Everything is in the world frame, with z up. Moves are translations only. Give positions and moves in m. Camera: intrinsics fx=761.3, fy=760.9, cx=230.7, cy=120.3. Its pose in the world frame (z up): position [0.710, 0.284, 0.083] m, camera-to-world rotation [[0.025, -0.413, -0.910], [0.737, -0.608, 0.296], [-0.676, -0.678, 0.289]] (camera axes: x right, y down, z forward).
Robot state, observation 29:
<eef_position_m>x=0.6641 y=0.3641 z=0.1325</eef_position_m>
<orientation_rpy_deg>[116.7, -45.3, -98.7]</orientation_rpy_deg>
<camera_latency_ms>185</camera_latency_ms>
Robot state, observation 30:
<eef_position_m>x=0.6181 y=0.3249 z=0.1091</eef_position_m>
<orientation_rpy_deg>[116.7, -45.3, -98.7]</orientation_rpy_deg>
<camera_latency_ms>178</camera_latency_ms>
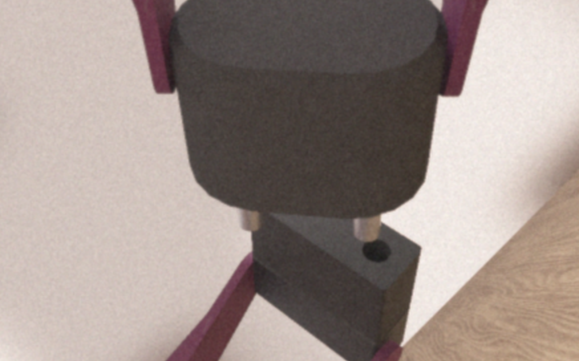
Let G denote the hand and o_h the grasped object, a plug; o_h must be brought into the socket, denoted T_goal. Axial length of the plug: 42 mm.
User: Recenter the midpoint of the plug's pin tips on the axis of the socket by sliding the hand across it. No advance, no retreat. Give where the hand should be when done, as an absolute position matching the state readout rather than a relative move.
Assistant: x=0.6161 y=0.3327 z=0.1104
